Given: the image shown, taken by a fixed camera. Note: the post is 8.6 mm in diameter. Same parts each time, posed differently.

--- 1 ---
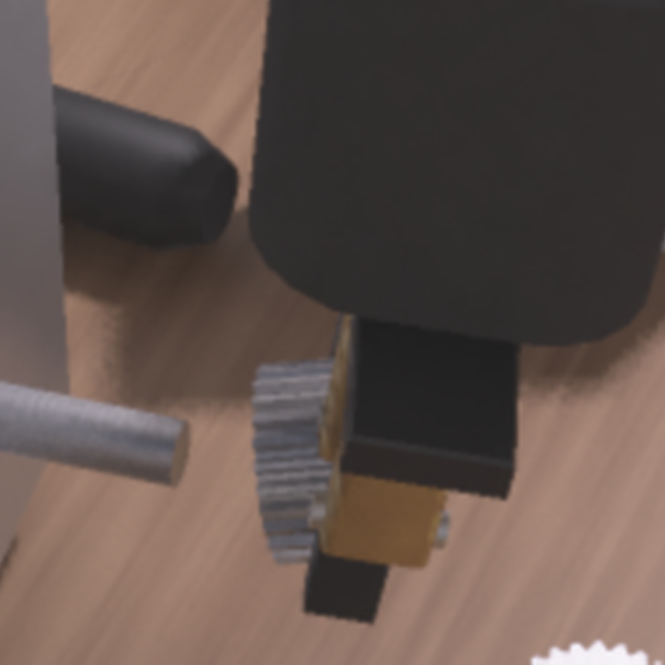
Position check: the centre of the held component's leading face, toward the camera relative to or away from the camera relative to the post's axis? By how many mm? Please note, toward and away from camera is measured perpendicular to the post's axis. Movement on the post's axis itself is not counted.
toward, 2.3 mm

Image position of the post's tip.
(180, 454)

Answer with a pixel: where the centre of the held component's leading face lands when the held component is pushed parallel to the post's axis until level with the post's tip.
(178, 445)

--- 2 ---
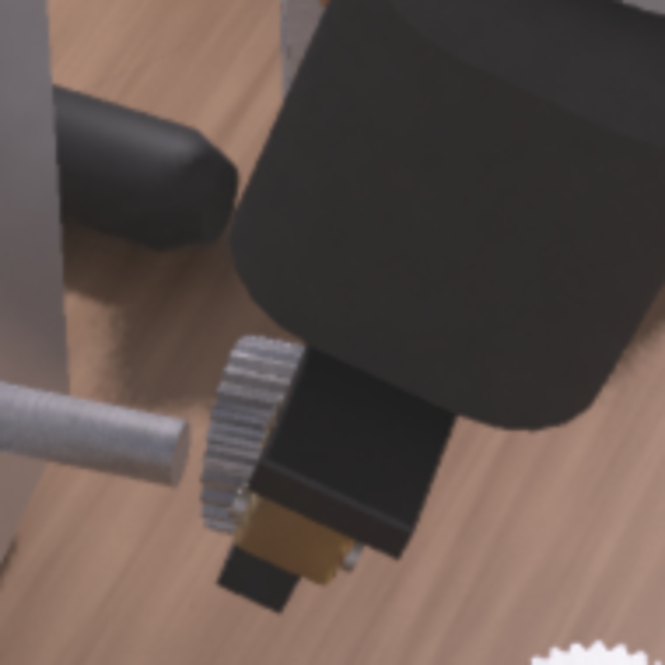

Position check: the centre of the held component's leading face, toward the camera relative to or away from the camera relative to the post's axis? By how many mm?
away, 3.6 mm

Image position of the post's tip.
(180, 454)

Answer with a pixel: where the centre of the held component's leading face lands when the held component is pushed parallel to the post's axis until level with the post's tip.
(193, 425)
